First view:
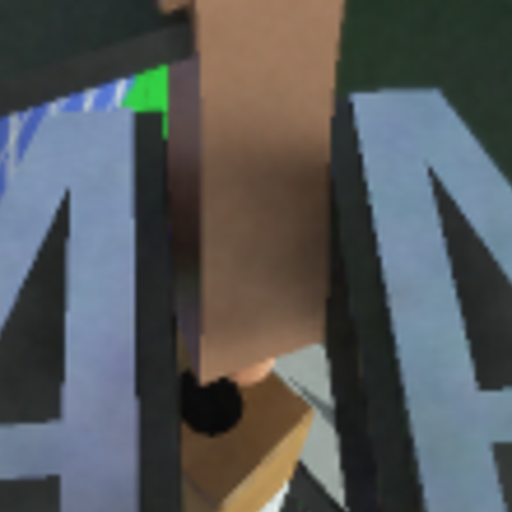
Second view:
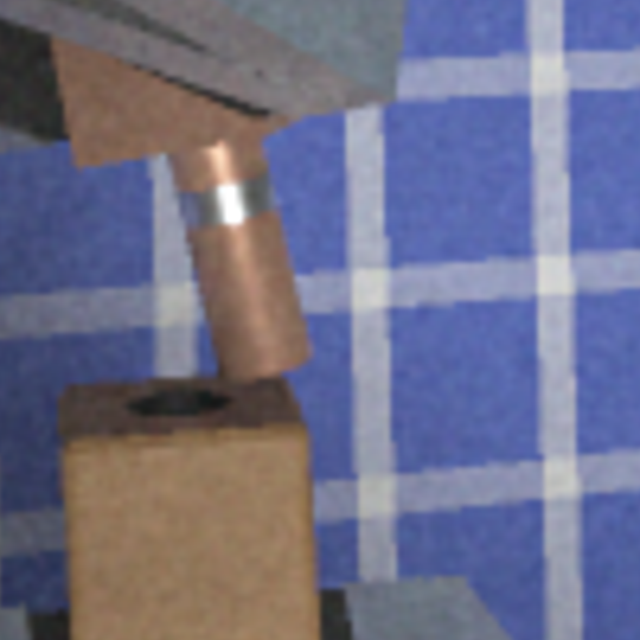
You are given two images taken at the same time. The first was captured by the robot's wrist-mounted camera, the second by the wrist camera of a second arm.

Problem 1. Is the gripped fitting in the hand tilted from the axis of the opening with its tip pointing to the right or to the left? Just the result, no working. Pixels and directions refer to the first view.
right
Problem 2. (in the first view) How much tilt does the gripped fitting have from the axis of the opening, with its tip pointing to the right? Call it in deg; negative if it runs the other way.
5
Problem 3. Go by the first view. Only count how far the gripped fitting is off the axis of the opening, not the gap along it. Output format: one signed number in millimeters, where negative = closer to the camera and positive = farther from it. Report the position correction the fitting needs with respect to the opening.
-3.2
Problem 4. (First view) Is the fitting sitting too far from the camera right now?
Yes
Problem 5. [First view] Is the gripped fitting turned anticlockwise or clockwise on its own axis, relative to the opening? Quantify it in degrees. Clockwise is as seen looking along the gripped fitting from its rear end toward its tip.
29 degrees clockwise
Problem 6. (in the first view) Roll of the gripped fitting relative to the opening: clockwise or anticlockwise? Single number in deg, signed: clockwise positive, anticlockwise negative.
29
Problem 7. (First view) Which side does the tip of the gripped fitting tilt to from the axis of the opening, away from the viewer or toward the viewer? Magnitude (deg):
9 degrees away
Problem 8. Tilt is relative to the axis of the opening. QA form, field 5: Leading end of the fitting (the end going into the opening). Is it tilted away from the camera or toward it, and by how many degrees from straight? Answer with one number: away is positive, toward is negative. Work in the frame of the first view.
9°
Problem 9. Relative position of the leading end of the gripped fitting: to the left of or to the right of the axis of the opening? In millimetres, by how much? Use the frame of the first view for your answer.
1.2 mm right
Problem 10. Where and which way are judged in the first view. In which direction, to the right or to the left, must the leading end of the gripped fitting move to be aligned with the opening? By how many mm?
1.2 mm left
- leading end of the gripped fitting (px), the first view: [245, 355]
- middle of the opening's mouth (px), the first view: [210, 403]
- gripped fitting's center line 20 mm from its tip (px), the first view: [246, 242]
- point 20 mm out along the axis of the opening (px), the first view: [254, 255]
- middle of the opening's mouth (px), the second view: [179, 403]
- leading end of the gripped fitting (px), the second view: [266, 367]
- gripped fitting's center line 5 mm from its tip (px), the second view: [236, 240]
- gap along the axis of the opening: 1.1 mm
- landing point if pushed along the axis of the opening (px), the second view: [268, 395]
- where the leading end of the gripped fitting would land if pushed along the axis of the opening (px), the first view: [243, 363]
